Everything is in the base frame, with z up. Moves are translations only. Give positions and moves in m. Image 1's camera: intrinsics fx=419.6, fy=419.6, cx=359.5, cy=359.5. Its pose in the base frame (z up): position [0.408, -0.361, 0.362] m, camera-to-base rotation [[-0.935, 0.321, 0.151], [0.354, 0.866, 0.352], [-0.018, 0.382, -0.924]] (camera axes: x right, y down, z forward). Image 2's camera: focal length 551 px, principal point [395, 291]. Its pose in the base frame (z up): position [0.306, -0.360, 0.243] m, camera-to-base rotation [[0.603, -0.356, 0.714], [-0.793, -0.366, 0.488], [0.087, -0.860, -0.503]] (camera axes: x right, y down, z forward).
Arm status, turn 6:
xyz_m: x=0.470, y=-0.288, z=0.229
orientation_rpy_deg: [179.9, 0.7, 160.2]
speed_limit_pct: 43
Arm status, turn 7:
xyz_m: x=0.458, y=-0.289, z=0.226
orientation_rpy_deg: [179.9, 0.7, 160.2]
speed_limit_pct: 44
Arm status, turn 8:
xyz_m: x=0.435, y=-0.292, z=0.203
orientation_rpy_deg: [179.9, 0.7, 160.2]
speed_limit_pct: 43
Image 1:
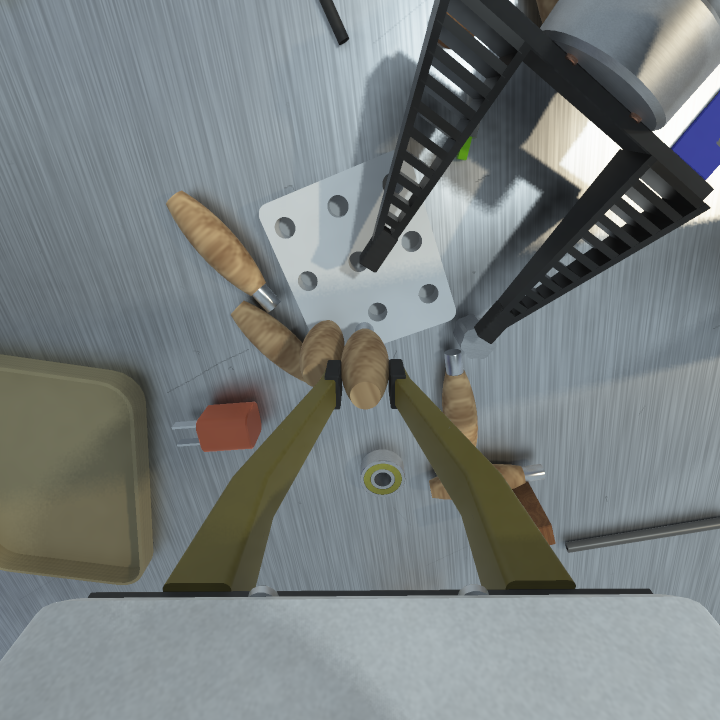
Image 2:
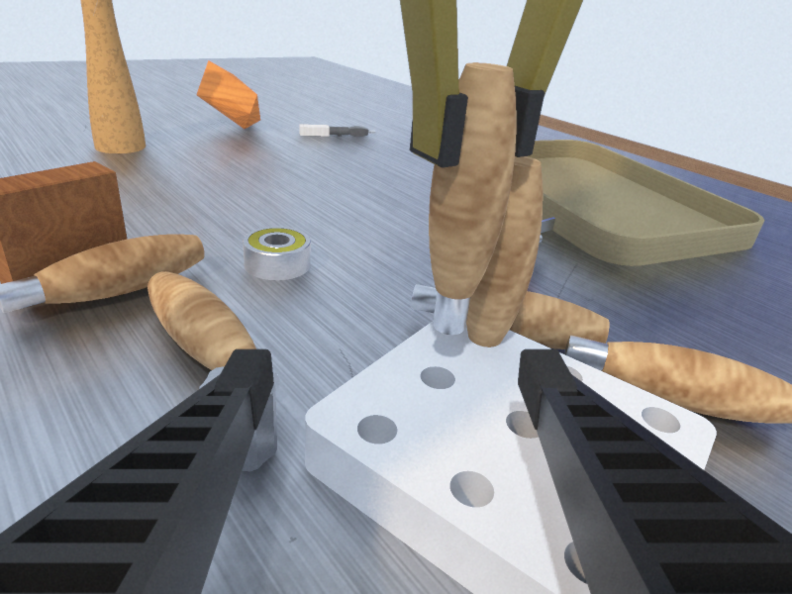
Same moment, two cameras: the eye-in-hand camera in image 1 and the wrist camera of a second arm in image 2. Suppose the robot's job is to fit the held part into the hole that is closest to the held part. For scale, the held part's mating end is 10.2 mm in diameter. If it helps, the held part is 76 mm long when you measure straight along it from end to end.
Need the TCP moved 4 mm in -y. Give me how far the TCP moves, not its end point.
x=0.000, y=-0.004, z=0.000

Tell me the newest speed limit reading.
43%

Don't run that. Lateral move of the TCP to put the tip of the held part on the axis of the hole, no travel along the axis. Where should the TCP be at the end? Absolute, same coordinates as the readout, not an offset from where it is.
x=0.426, y=-0.296, z=0.203

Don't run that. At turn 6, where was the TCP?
x=0.470, y=-0.288, z=0.229
